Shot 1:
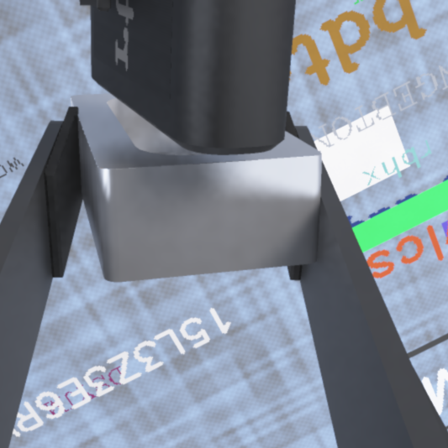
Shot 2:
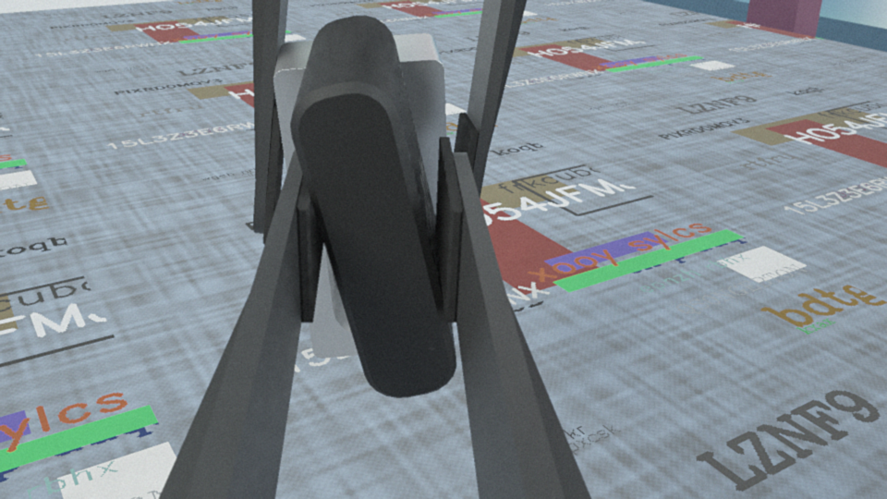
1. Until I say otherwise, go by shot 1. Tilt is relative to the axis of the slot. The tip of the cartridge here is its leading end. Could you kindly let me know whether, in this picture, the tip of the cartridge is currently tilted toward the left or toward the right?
The tip is tilted toward the left.
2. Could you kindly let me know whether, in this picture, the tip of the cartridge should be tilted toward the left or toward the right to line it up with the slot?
The tip should be tilted toward the right.
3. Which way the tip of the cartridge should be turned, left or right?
It should be turned to the right.
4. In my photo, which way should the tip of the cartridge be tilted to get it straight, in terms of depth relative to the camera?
Toward the camera
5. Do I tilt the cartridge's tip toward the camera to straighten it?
Yes.
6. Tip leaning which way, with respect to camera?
Away from the camera.
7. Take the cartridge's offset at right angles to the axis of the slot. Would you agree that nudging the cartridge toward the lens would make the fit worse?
Yes
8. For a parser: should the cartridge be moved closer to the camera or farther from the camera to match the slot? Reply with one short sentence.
It should be moved farther from the camera.
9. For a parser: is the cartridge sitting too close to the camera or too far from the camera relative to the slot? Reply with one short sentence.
It is too close to the camera.
